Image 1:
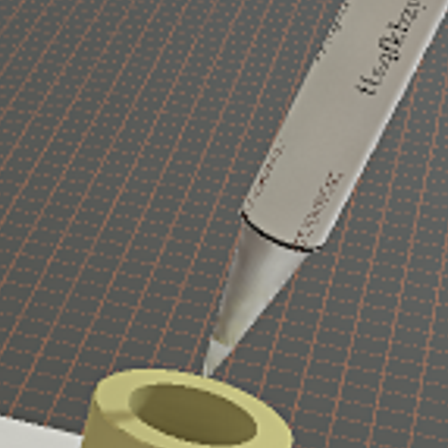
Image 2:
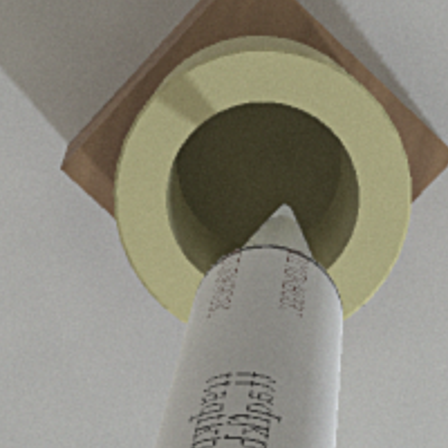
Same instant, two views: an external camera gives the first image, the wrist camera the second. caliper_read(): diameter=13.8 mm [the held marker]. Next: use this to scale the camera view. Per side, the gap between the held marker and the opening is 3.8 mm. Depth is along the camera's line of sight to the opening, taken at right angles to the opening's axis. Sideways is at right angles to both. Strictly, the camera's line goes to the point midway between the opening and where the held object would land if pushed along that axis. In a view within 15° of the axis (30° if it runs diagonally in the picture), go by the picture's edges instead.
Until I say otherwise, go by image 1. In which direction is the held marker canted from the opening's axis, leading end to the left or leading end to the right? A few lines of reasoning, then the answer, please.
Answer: Leading end at [205, 374]
50 mm back along its center line: [334, 123]
If it were straight, that would be at [275, 95]
The difference has a component of 63.4 px to the right
At about 6.65 px/mm, that's 63.4 / 6.65 = 9.5 mm
Its rear end leans asin(9.5 / 50) = 11° that way, so its leading end points to the left
So: Left
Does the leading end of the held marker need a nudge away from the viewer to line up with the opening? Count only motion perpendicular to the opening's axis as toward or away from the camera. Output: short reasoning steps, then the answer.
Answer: Leading end at [205, 374], opening at [192, 414]
Gap along the axis ≈ 6.6 mm
Pushed straight in, it lands at [197, 409]
Its miss has a component of 5.7 px away from the viewer
Scale that way ≈ 2.5 px/mm
Offset = 5.7 / 2.5 = 2.3 mm
So: No
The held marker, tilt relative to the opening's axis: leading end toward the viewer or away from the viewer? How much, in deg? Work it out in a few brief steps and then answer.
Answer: If it were straight, the held marker would be seen about 66° from end-on
It's seen about 62° from end-on
Its rear end leans 66 - 62 = 4° toward the viewer, so its leading end points away from the viewer
So: Away, 4°
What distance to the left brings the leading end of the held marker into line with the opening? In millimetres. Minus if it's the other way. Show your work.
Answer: Leading end at [205, 374], opening at [192, 414]
Gap along the axis ≈ 6.6 mm
Pushed straight in, it lands at [197, 409]
Its miss has a component of 3.5 px to the right
Scale that way ≈ 6.2 px/mm
Offset = 3.5 / 6.2 = 0.6 mm
So: +0.6
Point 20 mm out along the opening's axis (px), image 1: [219, 307]
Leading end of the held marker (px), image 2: [284, 211]
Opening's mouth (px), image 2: [262, 199]
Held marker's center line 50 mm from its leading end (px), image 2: [252, 405]
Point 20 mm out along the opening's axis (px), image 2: [265, 223]
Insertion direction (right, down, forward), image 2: [0.00, -0.22, 0.98]
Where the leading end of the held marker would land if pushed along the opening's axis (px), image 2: [283, 203]
